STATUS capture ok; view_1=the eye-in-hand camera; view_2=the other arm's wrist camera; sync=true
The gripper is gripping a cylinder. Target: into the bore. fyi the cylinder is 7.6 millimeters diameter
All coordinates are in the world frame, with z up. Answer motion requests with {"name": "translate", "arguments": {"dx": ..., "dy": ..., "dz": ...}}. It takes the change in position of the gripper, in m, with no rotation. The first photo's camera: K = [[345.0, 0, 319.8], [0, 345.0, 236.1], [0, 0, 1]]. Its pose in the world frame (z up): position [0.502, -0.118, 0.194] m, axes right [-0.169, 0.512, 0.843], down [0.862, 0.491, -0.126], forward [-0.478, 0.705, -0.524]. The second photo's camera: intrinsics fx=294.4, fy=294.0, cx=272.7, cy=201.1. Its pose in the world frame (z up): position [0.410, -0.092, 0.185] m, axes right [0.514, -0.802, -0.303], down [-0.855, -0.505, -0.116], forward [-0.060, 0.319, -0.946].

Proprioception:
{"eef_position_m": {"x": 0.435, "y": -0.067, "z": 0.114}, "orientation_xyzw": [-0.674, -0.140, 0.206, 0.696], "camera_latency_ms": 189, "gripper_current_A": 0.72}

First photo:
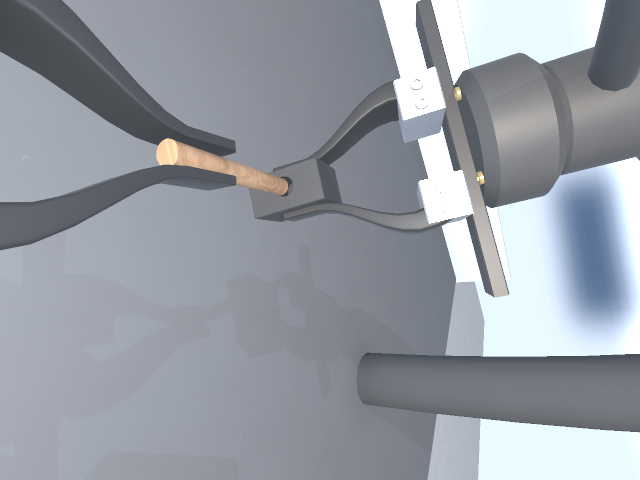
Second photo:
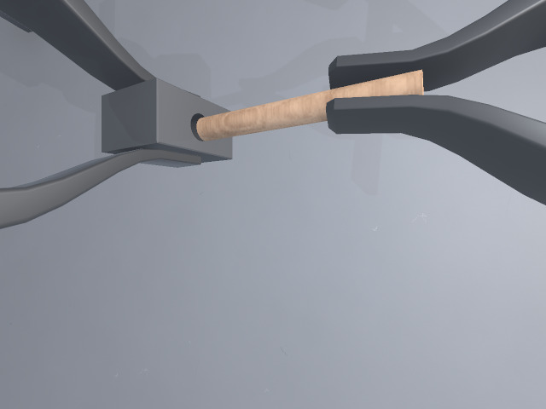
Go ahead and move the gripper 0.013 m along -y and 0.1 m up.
{"name": "translate", "arguments": {"dx": 0.000, "dy": -0.013, "dz": 0.100}}
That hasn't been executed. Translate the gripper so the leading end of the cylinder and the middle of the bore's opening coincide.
{"name": "translate", "arguments": {"dx": 0.000, "dy": 0.001, "dz": 0.002}}
